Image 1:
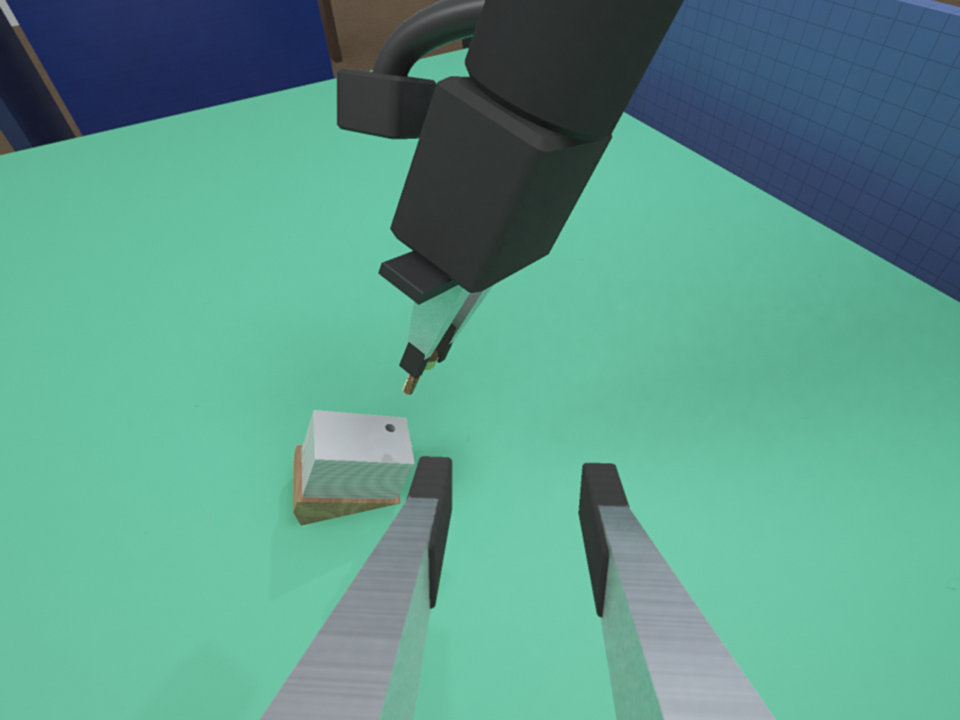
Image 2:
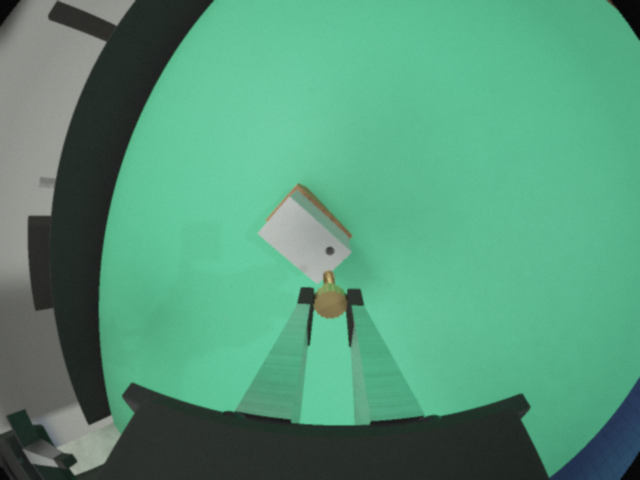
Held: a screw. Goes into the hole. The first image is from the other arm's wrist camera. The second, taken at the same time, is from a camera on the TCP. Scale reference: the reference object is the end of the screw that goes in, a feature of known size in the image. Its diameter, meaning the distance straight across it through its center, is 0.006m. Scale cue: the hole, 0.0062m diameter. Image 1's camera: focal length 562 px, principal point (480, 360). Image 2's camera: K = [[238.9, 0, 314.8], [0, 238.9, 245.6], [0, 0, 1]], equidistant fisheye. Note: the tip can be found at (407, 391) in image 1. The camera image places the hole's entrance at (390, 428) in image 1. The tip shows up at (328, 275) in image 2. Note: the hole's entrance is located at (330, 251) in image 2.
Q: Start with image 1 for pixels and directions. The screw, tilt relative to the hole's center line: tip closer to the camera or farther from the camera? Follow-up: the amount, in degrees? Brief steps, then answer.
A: If it were straight, the screw would be seen about 47° from end-on
It's seen about 49° from end-on
Its back end leans 49 - 47 = 2° farther from the camera, so its tip points closer to the camera
=> 2 degrees closer
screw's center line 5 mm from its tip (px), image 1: (410, 385)
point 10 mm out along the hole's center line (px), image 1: (395, 416)
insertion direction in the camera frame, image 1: [-0.38, 0.70, 0.60]
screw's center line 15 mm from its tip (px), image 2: (329, 289)
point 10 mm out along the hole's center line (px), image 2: (330, 257)
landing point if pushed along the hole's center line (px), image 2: (328, 252)
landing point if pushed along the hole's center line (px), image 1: (390, 429)
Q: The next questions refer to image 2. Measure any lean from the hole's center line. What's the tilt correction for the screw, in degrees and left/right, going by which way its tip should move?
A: 2° right
